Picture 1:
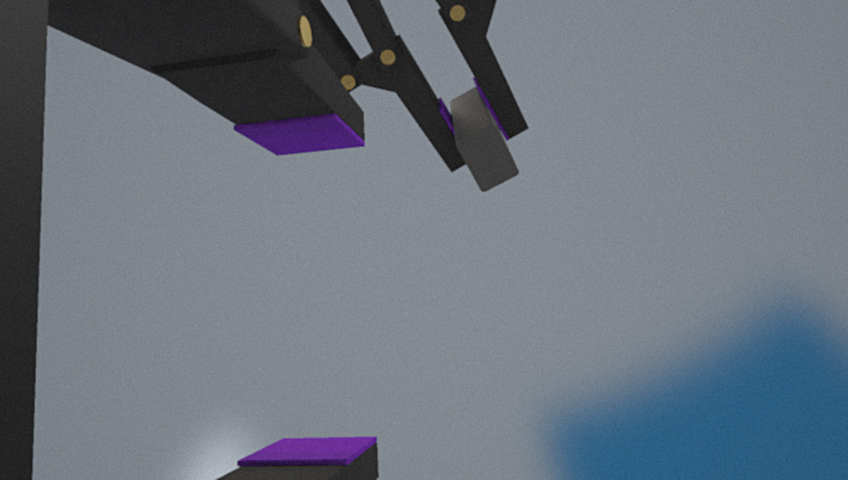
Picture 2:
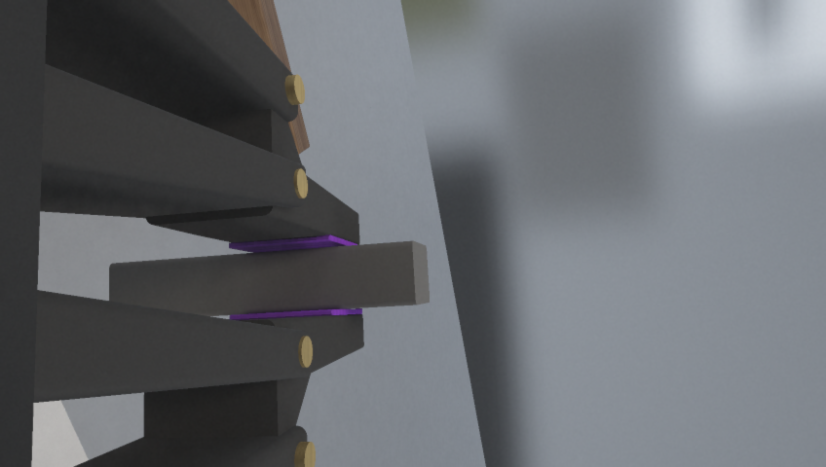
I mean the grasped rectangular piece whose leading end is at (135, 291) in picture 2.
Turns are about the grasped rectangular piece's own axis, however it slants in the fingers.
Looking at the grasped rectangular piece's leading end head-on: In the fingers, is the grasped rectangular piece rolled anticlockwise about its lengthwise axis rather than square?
no
